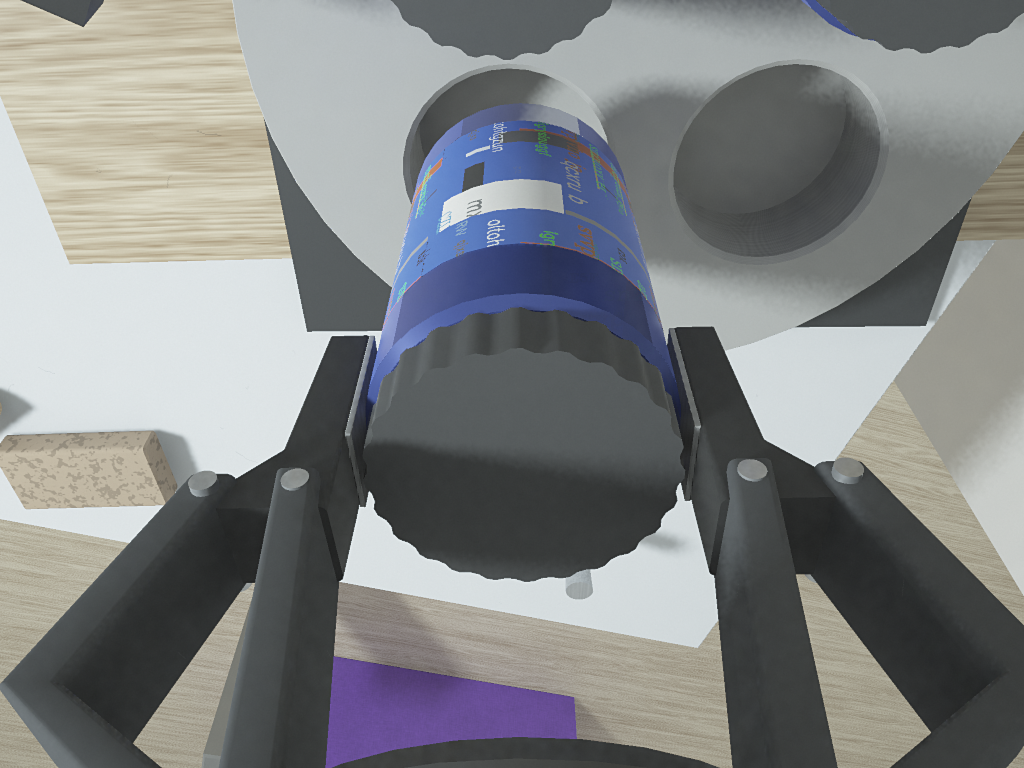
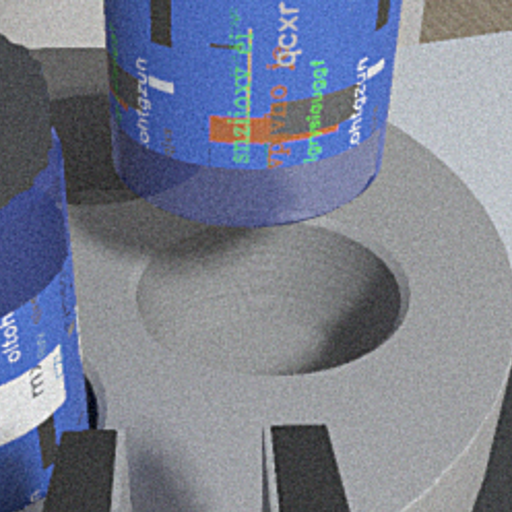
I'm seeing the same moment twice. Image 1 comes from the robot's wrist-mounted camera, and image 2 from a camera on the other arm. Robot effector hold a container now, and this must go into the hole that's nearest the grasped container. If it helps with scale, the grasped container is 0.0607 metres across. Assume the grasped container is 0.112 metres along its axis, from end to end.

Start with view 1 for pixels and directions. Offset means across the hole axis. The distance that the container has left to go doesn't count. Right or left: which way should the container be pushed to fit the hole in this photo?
It should be pushed to the left.
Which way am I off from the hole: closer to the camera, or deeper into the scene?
Closer to the camera.
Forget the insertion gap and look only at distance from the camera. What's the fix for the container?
Move it away from the camera.
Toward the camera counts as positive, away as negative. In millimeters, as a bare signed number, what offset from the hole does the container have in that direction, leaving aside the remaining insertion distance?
5
